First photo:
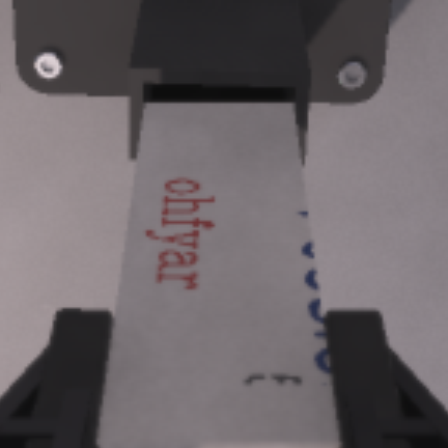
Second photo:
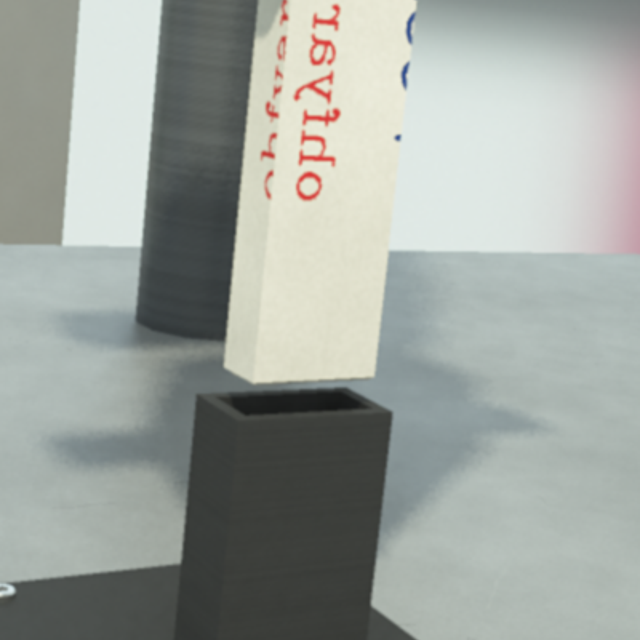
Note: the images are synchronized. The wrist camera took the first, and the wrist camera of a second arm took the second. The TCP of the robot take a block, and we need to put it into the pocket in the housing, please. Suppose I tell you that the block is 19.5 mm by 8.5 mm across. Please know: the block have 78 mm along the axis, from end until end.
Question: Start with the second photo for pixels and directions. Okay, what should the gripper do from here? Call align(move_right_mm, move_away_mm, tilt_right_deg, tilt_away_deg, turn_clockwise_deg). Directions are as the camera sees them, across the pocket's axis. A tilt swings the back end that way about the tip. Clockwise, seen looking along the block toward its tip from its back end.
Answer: align(-0.2, 0.2, 0, 0, 2)
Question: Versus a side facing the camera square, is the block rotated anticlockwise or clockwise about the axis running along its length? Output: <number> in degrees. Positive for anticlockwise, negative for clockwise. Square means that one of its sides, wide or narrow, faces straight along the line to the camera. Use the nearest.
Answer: 32
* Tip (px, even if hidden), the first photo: (219, 130)
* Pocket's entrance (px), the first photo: (218, 118)
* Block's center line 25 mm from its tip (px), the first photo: (218, 211)
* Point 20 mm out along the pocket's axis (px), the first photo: (218, 177)
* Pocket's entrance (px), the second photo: (295, 403)
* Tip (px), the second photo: (299, 375)
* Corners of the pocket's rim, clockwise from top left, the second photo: (215, 397), (341, 391), (373, 408), (245, 415)
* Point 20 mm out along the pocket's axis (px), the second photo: (309, 263)
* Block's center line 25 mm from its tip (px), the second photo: (317, 199)
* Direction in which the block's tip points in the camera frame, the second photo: [-0.11, 0.98, 0.18]
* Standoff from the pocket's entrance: 4.1 mm
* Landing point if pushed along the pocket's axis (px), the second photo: (296, 403)
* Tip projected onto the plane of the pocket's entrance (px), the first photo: (219, 119)
